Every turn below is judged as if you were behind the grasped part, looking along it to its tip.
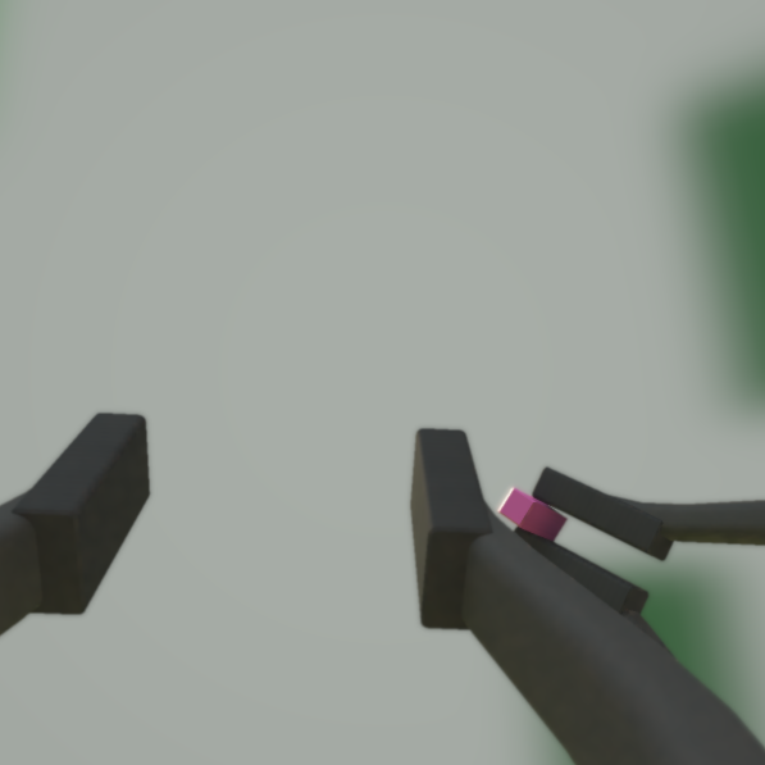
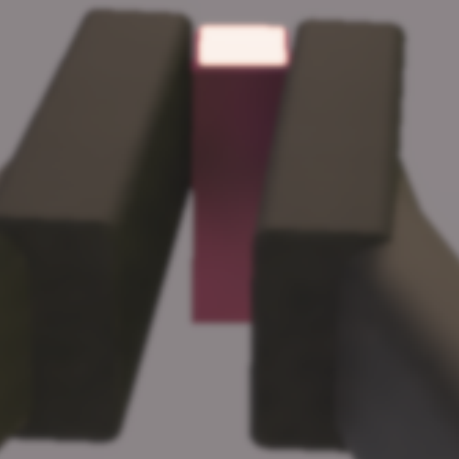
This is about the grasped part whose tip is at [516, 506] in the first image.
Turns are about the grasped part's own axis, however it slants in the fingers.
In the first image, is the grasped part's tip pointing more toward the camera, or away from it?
toward
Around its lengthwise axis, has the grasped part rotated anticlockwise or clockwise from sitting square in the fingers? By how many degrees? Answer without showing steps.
7° anticlockwise
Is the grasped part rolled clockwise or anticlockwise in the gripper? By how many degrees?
7° anticlockwise
